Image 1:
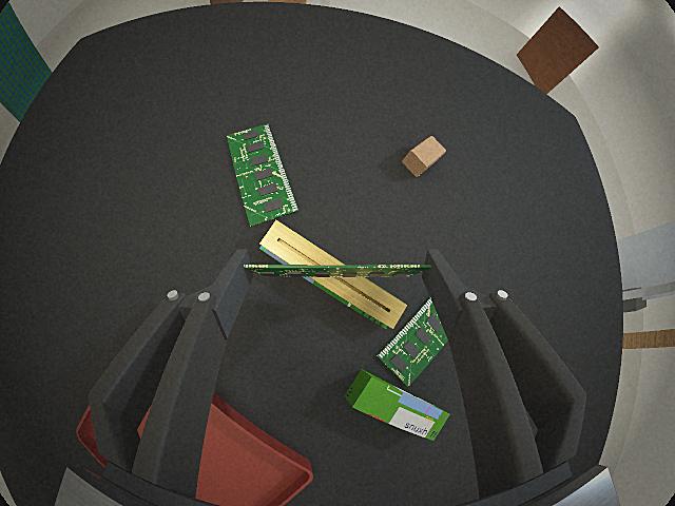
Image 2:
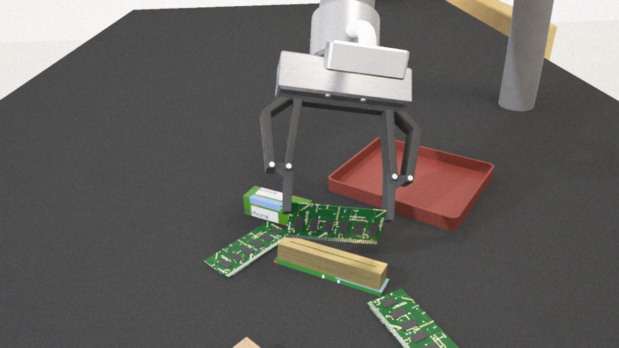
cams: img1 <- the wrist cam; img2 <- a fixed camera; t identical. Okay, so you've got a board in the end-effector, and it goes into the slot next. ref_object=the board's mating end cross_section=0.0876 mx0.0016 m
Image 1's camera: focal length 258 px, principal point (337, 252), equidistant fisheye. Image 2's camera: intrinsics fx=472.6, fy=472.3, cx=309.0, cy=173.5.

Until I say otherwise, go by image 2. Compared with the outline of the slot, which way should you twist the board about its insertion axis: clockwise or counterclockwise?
Twist it clockwise.
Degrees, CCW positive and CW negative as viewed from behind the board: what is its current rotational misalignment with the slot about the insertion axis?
32.2°
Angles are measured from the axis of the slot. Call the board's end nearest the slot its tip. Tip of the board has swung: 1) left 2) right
1
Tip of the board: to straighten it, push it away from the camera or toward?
Toward
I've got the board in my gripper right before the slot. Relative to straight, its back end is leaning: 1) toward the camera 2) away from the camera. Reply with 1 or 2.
1
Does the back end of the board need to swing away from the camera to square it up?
Yes
